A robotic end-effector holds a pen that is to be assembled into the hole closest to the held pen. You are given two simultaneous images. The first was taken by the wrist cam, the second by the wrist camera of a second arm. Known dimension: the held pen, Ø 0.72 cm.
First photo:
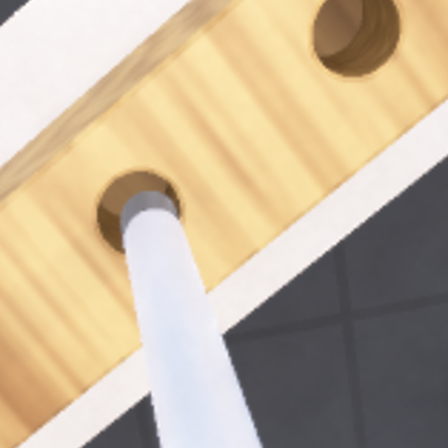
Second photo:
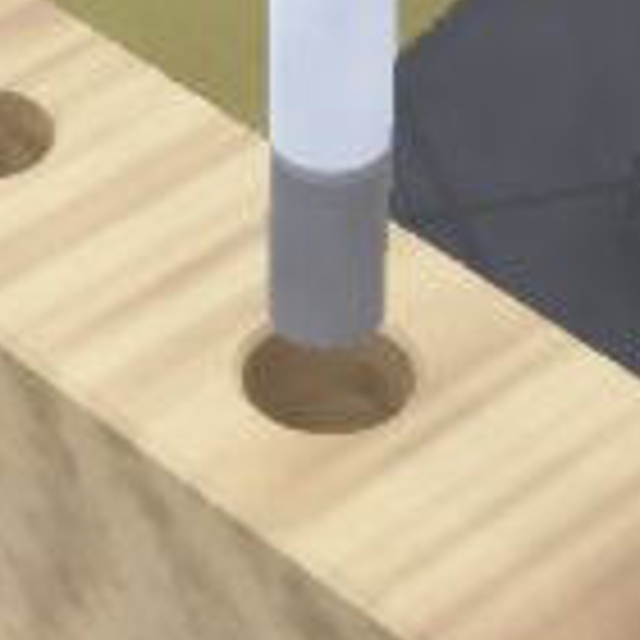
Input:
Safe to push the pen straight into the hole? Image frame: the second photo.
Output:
Yes. It's lined up and straight, so push it straight in.
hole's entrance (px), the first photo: [139, 215]
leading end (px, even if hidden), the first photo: [148, 218]
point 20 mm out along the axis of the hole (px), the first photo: [146, 244]
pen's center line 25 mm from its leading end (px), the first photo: [158, 256]
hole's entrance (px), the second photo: [328, 369]
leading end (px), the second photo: [326, 322]
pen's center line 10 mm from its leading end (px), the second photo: [329, 194]
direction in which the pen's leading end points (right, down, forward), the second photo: [-0.01, 0.73, 0.68]
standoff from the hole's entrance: 2.9 mm
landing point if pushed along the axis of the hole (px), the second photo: [325, 358]
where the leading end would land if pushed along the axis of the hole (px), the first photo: [147, 214]
